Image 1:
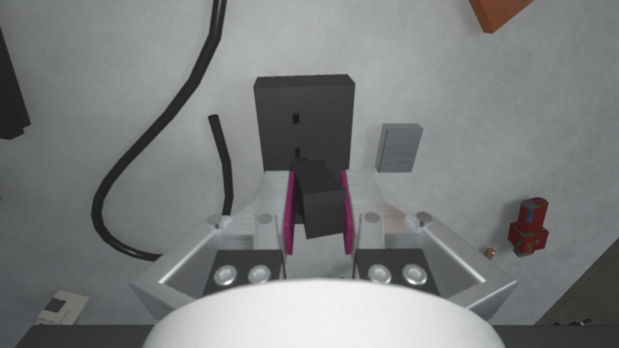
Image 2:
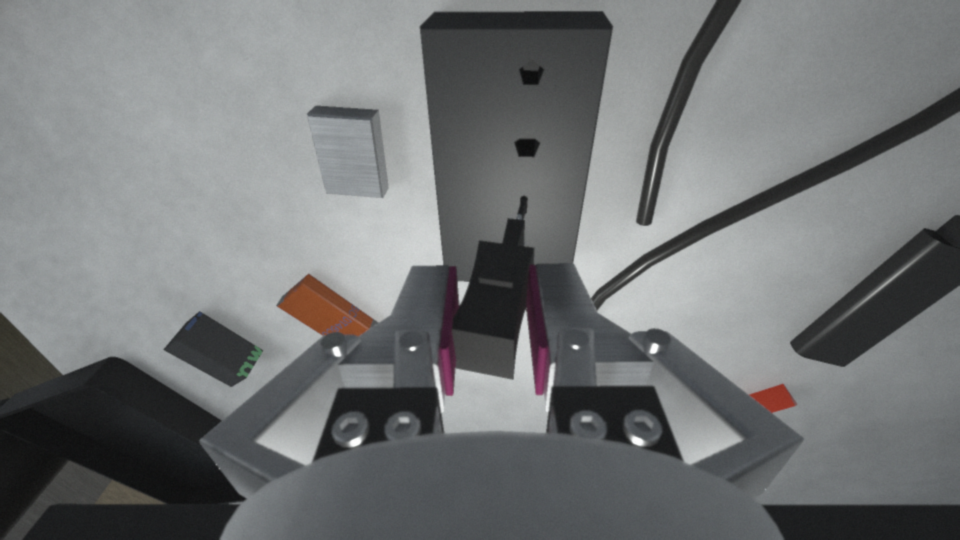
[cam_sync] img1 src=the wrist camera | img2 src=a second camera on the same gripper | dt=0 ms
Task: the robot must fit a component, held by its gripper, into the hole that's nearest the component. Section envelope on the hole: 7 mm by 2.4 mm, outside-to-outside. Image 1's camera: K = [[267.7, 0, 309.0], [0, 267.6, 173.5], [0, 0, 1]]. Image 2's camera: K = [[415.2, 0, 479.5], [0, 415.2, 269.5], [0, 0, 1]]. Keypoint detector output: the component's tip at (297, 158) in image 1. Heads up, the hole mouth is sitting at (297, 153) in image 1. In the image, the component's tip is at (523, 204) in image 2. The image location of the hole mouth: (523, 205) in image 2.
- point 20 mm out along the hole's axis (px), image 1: (298, 174)
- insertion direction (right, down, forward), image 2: [0.10, -0.65, 0.75]
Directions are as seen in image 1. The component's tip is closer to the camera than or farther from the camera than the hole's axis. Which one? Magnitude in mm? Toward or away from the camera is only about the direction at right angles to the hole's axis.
farther, 1.5 mm
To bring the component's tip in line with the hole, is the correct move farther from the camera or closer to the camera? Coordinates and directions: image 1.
closer
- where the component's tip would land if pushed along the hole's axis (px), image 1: (297, 156)
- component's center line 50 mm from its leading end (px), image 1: (322, 207)
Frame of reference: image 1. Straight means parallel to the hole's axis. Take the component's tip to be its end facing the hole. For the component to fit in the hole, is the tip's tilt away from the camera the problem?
Yes
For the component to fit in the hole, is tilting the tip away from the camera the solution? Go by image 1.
No
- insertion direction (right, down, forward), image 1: [-0.07, -0.53, 0.84]
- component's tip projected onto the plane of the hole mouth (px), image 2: (524, 201)
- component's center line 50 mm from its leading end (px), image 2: (487, 338)
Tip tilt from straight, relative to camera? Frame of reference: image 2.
7° toward the camera.
